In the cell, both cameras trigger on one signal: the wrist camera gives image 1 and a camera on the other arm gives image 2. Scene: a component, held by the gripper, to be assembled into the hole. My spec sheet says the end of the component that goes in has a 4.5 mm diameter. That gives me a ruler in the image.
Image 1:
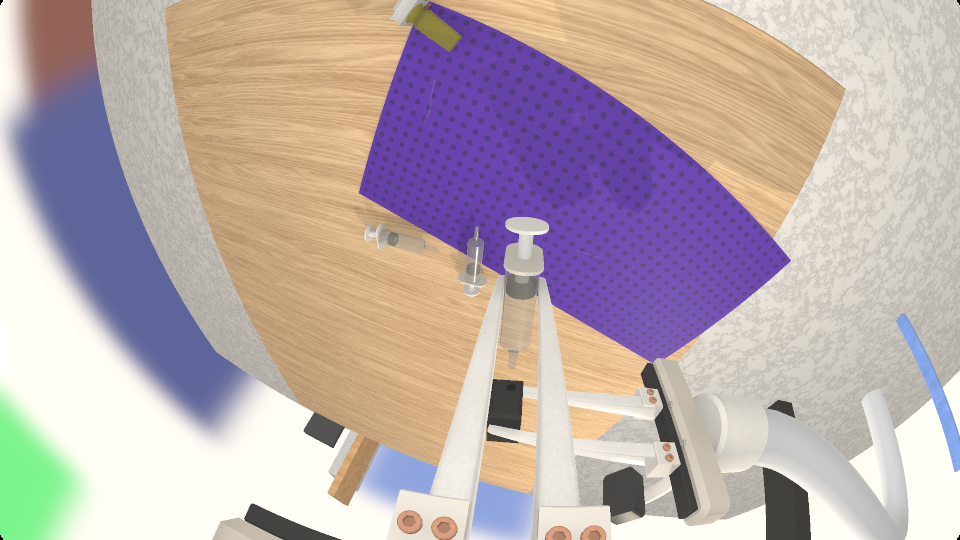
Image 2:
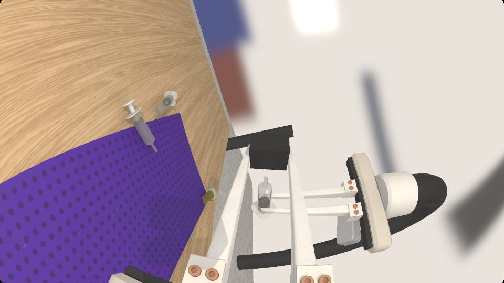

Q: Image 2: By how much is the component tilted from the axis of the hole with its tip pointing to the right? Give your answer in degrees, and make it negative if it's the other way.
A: 0

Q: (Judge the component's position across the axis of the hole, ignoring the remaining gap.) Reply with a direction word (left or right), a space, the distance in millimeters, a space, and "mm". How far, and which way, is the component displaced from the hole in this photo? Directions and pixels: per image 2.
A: right 5.4 mm

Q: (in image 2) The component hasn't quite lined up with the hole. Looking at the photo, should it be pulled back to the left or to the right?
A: It should be pulled back to the left.

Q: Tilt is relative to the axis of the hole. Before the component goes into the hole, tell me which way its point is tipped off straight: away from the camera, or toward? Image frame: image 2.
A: Away

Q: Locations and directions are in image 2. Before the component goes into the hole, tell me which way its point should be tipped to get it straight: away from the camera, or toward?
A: Toward
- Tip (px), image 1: (511, 367)
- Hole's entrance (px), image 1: (511, 387)
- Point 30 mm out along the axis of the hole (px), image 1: (514, 349)
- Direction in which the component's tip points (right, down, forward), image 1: [-0.03, 0.89, 0.46]
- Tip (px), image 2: (265, 177)
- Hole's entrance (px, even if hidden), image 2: (260, 164)
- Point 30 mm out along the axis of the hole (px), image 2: (260, 182)
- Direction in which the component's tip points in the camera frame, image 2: [-0.02, -0.74, -0.67]
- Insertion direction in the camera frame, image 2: [-0.03, -0.72, -0.70]
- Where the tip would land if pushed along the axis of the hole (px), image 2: (266, 164)
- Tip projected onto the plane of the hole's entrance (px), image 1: (509, 394)

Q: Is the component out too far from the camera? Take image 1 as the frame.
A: No

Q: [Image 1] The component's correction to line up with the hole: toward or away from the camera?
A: Away
